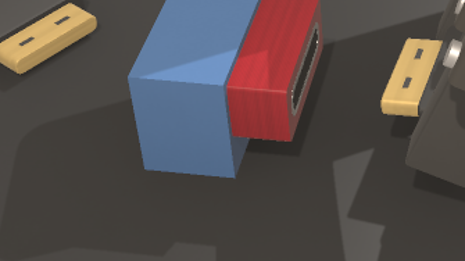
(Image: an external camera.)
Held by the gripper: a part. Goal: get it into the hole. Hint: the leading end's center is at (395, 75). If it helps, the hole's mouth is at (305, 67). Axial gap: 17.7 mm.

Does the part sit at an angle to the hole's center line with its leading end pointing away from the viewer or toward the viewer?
Away
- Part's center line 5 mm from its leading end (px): (419, 77)
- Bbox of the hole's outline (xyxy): [292, 28, 317, 109]
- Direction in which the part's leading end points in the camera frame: [-0.97, -0.08, 0.22]
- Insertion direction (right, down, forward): [-0.99, -0.09, 0.10]
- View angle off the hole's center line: 78.3 deg
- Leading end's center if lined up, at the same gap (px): (394, 75)
